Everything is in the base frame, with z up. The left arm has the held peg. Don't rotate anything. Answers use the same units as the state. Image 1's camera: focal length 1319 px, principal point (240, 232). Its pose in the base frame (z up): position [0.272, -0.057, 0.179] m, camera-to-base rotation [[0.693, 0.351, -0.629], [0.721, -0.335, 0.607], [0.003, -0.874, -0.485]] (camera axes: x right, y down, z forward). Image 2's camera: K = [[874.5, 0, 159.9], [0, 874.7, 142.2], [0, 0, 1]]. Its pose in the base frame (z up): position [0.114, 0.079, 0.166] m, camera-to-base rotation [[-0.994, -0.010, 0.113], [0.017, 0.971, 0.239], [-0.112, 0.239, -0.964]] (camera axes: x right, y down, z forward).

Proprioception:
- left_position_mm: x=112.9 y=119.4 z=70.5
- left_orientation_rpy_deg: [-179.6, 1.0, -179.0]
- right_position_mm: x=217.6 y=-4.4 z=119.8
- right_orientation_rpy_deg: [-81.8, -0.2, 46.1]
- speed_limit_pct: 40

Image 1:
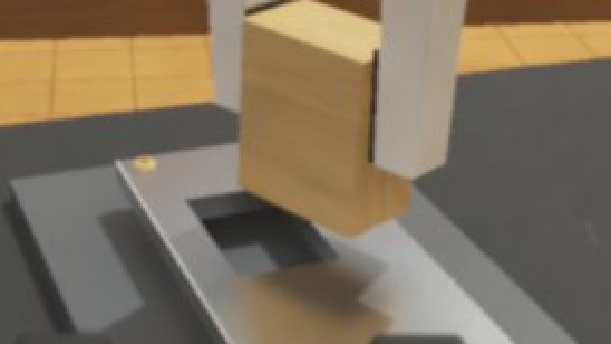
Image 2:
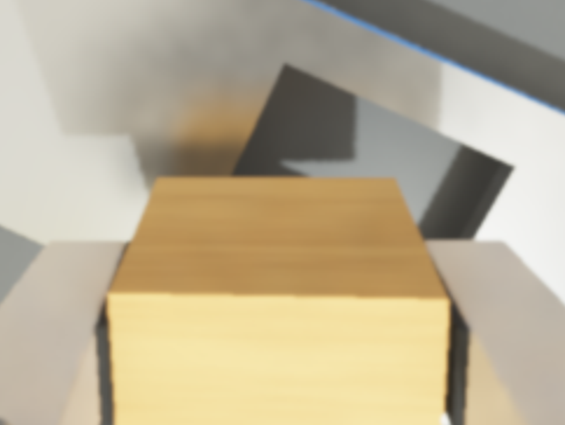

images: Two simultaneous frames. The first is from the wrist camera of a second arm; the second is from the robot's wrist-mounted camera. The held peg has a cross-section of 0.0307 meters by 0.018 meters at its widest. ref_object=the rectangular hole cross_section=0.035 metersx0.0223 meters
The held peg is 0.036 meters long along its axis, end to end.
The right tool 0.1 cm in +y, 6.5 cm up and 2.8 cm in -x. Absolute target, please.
x=189.6 y=-3.4 z=184.8
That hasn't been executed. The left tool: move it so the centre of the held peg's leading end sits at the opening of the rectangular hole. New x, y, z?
x=100.3 y=114.3 z=60.5
